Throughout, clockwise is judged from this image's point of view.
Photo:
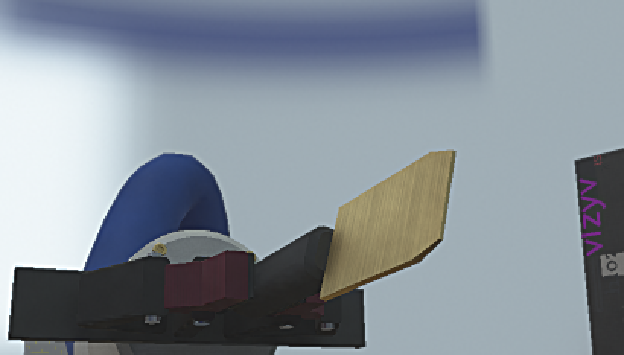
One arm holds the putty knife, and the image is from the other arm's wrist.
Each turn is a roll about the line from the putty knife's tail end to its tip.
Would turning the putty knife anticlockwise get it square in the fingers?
Yes
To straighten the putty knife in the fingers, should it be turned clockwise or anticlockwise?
Anticlockwise
